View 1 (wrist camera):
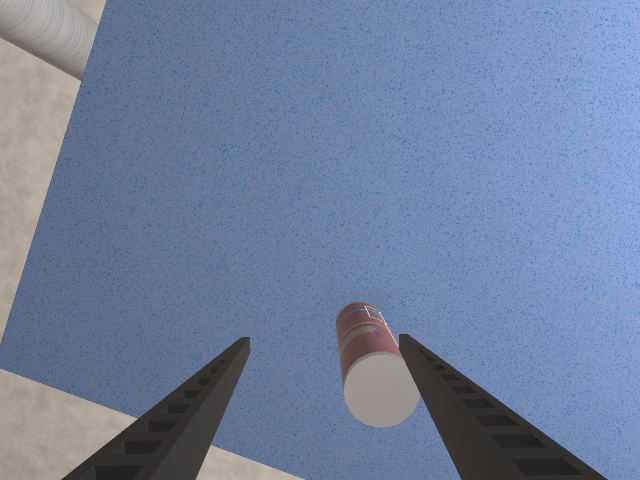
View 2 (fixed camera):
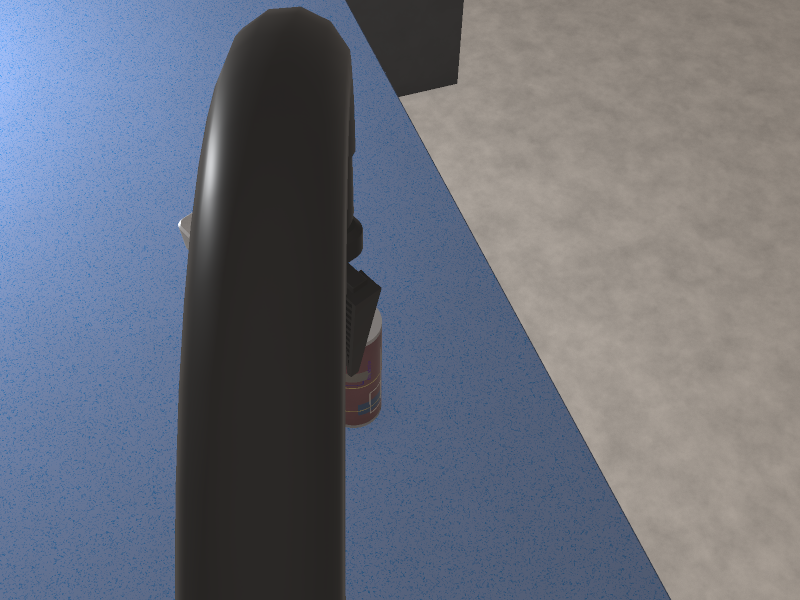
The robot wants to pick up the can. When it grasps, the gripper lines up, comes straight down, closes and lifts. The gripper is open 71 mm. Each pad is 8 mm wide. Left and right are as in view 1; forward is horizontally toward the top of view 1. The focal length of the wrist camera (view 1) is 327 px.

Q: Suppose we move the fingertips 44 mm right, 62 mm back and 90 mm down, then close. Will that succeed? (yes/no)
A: yes

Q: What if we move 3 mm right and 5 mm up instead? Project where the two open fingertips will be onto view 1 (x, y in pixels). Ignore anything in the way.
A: (254, 349) and (409, 346)

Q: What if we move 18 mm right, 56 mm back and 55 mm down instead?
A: (297, 392) and (404, 390)
